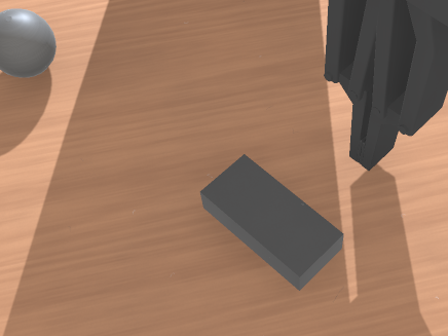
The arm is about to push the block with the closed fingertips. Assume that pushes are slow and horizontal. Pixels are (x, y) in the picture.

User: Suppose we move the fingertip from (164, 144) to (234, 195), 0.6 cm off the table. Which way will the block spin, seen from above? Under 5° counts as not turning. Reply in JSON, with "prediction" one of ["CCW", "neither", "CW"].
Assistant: {"prediction": "neither"}
